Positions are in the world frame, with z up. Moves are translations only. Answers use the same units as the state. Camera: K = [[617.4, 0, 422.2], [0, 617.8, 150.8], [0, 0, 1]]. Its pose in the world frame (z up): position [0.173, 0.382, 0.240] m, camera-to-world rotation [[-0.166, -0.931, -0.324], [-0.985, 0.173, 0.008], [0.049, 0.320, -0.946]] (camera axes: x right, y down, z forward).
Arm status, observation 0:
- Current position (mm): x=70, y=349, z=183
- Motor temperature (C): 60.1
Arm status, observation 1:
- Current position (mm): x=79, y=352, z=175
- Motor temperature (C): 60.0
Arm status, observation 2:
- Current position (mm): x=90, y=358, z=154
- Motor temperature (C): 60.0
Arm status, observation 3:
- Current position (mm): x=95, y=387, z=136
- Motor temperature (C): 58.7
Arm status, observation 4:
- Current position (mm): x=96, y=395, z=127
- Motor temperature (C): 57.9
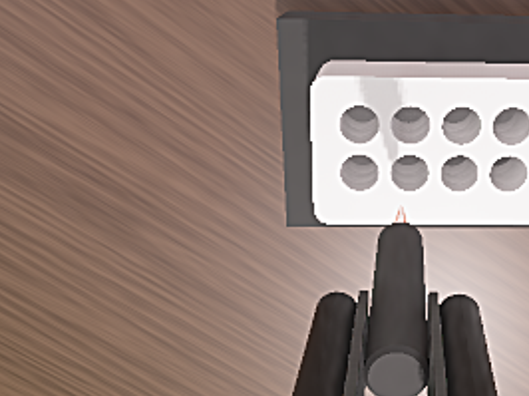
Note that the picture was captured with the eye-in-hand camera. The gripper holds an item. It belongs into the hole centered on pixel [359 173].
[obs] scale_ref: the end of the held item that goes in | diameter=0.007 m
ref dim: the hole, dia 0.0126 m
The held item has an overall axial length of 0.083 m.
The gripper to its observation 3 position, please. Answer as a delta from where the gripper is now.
x=-1, y=-8, z=9
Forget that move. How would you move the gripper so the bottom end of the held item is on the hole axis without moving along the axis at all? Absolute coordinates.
x=107, y=406, z=127
